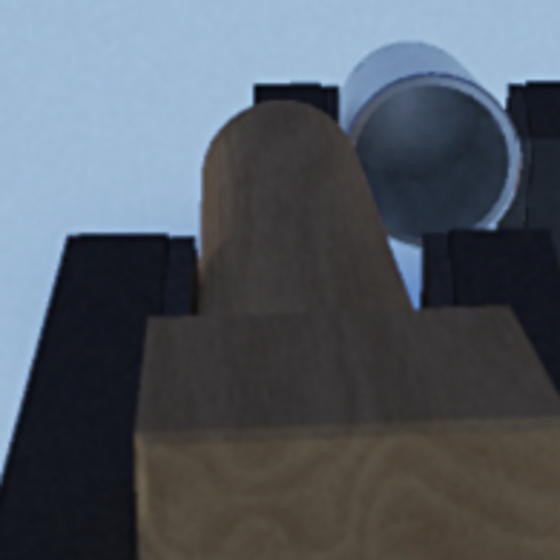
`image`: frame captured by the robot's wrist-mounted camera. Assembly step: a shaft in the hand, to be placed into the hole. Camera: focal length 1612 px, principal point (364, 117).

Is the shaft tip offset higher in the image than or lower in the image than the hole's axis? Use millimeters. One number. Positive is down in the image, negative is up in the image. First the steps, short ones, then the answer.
Tip at (280, 177), hole at (431, 162)
Gap along the axis ≈ 5.1 mm
Pushed straight in, it lands at (281, 170)
Its miss has a component of 7.6 px down in the image
Scale that way ≈ 8.96 px/mm
Offset = 7.6 / 8.96 = 0.8 mm
=> 0.8

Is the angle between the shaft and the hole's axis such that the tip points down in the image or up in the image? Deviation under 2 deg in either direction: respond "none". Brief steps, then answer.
Tip at (280, 177)
50 mm back along its center line: (307, 337)
If it were straight, that would be at (261, 279)
The difference has a component of 59.8 px down in the image
At about 12.76 px/mm, that's 59.8 / 12.76 = 4.7 mm
Its rear end leans asin(4.7 / 50) = 5° that way, so its tip points up in the image
=> Up

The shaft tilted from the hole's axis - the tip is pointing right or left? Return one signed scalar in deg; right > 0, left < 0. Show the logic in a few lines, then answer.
Tip at (280, 177)
50 mm back along its center line: (307, 337)
If it were straight, that would be at (261, 279)
The difference has a component of 45.2 px right
At about 13.04 px/mm, that's 45.2 / 13.04 = 3.5 mm
Its rear end leans asin(3.5 / 50) = 4° that way, so its tip points left
=> -4

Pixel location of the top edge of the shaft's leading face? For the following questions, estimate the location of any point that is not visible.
(280, 100)

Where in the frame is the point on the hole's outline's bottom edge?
(431, 239)

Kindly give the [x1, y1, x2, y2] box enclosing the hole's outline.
[354, 85, 508, 238]

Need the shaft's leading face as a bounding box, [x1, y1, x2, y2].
[201, 100, 358, 253]

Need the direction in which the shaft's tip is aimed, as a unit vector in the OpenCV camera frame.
[-0.09, -0.21, 0.97]

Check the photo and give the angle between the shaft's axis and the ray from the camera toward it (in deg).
14 deg
